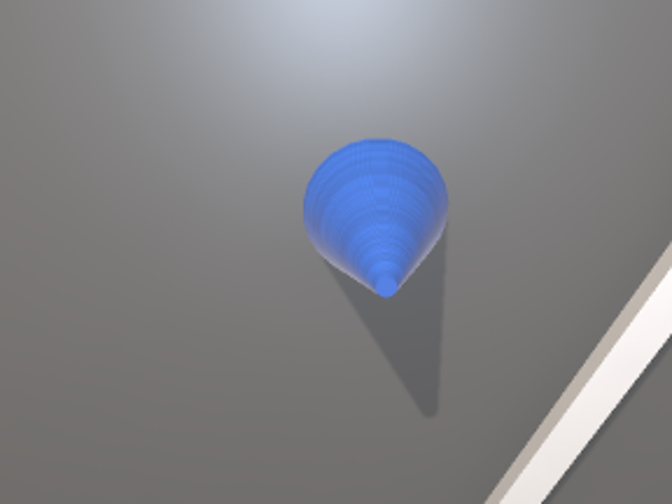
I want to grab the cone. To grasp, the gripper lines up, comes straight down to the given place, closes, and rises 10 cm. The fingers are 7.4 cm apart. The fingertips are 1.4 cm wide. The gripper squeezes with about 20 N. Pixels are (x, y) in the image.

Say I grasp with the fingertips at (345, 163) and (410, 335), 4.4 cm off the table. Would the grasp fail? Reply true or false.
false
